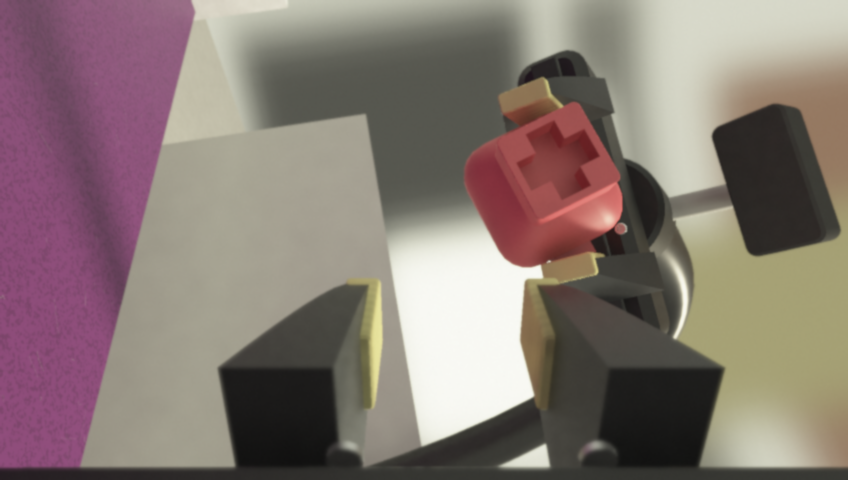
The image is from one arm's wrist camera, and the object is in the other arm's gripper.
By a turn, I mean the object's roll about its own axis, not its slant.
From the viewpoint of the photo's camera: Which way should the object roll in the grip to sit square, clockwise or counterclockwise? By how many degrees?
Clockwise, 14°
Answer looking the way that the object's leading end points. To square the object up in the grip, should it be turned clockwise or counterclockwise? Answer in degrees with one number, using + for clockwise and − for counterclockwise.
-14
